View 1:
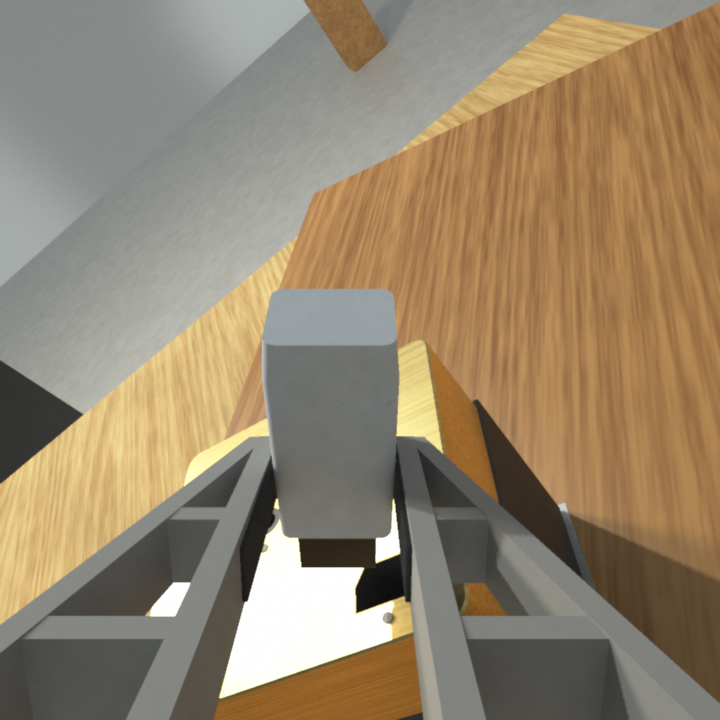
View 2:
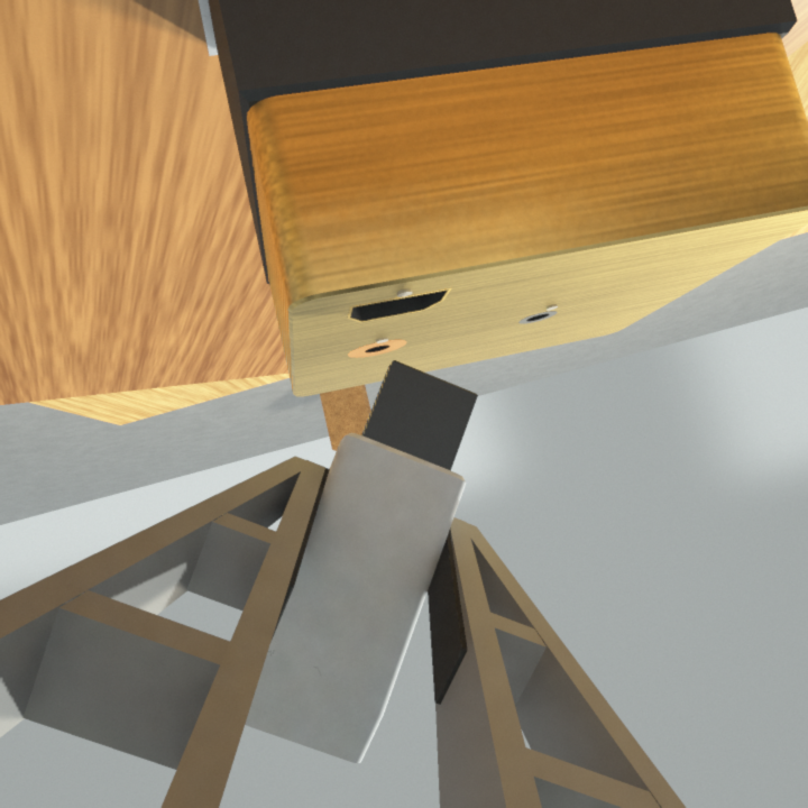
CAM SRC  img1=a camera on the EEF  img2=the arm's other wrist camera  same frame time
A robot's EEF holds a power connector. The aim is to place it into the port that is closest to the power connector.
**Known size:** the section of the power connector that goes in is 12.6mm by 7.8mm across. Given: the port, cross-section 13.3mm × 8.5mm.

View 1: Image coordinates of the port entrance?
(386, 580)
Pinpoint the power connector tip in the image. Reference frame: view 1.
(338, 548)
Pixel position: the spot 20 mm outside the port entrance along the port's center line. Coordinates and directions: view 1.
(319, 524)
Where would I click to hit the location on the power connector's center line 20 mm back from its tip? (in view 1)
(336, 470)
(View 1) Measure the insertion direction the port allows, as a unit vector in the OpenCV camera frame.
[0.56, 0.64, 0.53]
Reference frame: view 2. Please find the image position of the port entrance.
(396, 307)
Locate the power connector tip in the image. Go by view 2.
(430, 381)
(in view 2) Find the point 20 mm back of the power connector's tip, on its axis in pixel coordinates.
(379, 516)
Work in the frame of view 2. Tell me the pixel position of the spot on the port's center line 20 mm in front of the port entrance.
(429, 446)
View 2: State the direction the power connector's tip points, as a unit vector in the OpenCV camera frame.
[0.35, -0.92, 0.18]
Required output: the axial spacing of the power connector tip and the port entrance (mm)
11
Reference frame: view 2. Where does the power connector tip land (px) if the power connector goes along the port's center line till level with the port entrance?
(412, 306)
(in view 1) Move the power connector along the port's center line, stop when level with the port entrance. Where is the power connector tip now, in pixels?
(373, 577)
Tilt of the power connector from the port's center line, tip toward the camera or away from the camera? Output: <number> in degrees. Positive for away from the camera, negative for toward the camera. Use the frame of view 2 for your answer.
7
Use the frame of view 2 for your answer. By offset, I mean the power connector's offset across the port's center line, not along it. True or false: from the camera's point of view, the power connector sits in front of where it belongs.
False
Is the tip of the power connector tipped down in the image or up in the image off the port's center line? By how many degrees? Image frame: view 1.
26° down
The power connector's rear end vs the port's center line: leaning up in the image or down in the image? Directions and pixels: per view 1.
Up
